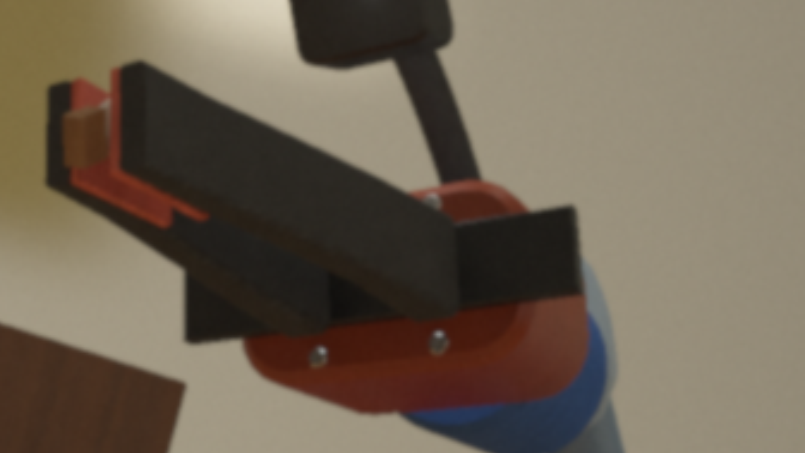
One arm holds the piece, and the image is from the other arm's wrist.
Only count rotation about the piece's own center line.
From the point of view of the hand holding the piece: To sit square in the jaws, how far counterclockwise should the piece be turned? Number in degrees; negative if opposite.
-18
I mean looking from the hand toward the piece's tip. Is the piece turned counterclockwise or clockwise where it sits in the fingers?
Counterclockwise
